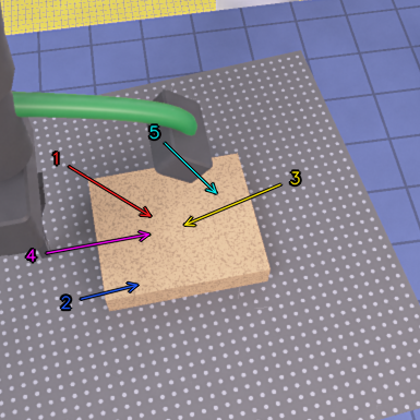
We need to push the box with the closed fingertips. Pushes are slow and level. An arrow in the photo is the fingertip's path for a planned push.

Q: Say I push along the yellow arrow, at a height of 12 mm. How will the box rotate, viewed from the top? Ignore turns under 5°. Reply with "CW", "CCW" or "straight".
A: straight
